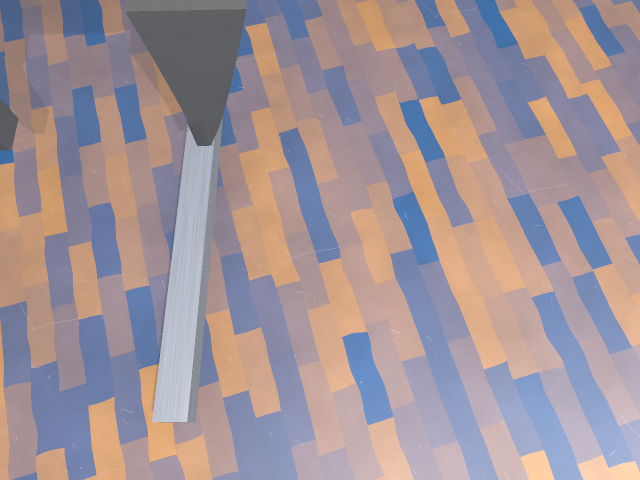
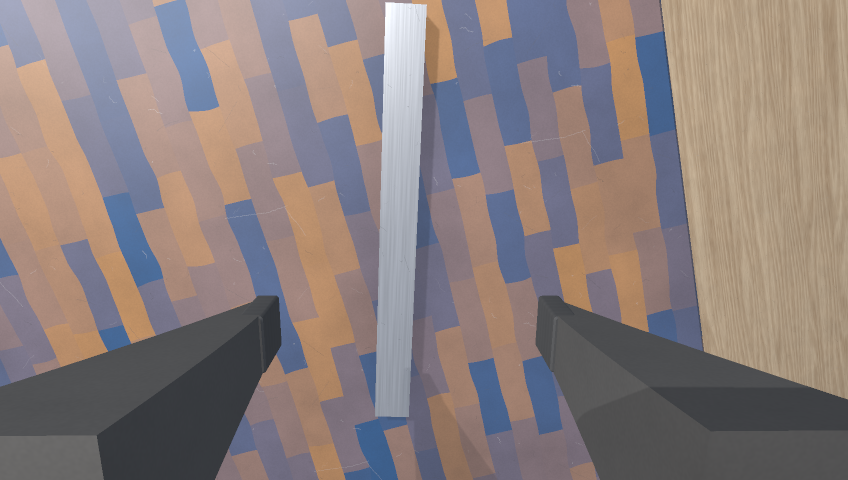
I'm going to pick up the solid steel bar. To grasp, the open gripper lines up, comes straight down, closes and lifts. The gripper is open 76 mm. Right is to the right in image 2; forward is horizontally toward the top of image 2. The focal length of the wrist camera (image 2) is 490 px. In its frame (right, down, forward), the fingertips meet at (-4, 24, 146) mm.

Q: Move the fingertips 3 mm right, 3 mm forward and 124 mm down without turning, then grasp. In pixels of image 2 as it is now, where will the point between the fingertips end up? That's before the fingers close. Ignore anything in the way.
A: (416, 225)

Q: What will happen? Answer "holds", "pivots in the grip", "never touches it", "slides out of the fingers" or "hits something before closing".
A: holds
